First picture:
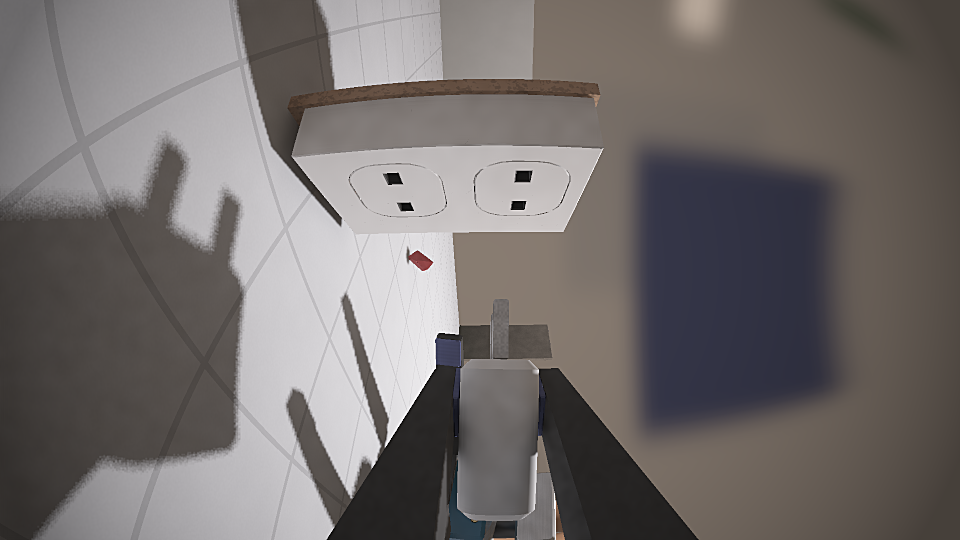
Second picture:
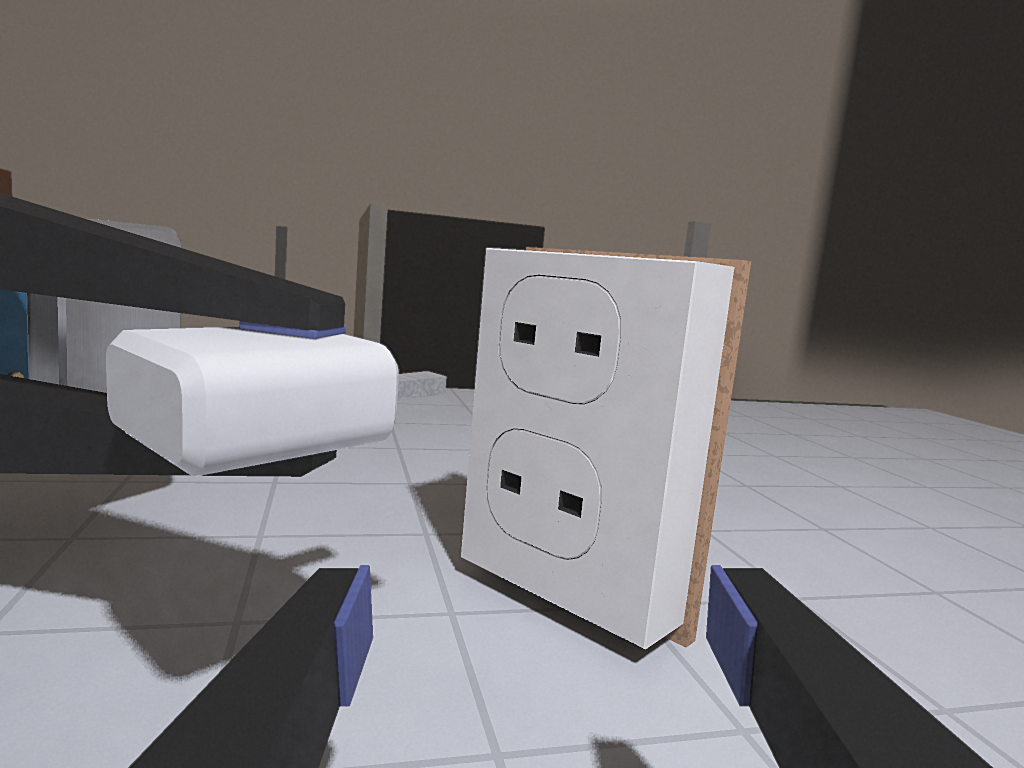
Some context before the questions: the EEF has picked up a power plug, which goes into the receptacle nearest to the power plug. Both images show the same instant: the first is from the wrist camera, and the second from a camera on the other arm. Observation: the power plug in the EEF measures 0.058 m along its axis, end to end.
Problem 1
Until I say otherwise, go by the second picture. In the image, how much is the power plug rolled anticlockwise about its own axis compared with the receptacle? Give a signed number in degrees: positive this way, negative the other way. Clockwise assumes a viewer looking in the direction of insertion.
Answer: -1.0
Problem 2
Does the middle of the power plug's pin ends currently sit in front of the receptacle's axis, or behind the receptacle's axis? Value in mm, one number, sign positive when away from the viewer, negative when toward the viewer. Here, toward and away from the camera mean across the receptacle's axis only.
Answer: +10.3
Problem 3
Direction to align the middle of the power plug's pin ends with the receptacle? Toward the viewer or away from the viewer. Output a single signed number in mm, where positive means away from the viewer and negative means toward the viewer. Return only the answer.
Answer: -10.3
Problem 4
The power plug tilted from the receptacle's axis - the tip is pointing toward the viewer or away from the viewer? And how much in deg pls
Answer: Toward, 0.3°
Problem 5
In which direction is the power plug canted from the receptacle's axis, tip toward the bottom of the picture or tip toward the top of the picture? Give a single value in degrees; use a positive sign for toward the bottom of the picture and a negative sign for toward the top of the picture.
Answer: -1.5
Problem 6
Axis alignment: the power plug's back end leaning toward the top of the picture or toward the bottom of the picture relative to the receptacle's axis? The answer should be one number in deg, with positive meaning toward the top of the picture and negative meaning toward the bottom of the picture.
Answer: -1.5
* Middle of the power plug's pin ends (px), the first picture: x=498, y=308
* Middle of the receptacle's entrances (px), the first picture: x=520, y=192
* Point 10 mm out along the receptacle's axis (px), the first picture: x=521, y=217
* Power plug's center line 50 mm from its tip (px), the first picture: x=494, y=474
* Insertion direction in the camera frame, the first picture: [0.00, -0.96, 0.28]
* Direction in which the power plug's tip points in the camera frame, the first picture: [0.03, -0.96, 0.28]
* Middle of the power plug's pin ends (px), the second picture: x=406, y=373
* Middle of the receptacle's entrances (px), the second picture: x=555, y=338
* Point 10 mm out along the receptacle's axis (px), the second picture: x=531, y=339
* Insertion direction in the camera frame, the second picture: [0.67, -0.07, 0.74]
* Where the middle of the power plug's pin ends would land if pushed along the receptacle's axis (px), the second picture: x=527, y=365
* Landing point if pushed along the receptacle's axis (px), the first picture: x=496, y=179
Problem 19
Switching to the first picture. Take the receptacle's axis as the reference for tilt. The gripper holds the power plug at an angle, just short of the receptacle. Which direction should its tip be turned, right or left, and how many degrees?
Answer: Left, 1.5 degrees
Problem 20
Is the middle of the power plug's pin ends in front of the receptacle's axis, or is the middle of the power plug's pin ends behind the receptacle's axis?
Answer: In front
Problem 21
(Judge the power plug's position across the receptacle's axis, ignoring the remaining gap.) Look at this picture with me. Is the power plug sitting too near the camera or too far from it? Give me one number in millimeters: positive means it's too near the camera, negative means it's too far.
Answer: +9.4 mm
